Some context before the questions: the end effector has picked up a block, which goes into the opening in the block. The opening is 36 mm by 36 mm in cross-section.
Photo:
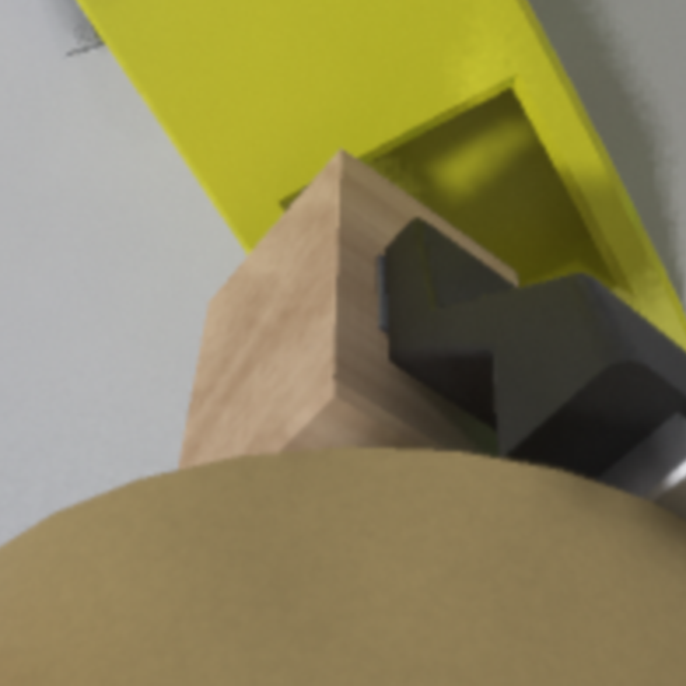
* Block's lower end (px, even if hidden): (360, 282)
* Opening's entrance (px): (461, 248)
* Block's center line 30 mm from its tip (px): (360, 412)
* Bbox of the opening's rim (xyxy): [294, 89, 619, 392]
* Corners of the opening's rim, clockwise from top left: (294, 205), (513, 89), (619, 292), (413, 392)
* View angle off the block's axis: 33°
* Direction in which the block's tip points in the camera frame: [0.00, -0.64, 0.77]
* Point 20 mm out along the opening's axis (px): (469, 305)
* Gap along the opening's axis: 5.1 mm
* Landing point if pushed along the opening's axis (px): (361, 269)
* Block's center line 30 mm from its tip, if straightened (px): (354, 381)

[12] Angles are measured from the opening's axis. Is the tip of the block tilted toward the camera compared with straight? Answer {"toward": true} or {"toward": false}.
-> {"toward": true}

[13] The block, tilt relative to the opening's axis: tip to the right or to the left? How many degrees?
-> Left, 1°

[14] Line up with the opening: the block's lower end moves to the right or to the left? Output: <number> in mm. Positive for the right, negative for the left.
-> 14.9

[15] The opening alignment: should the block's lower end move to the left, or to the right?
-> Right

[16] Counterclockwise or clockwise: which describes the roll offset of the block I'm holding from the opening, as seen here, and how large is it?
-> Counterclockwise, 21°.

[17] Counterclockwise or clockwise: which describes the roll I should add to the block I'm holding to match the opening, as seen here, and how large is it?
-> Clockwise, 21°.

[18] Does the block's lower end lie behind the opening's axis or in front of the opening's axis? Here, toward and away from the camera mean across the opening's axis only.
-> Behind
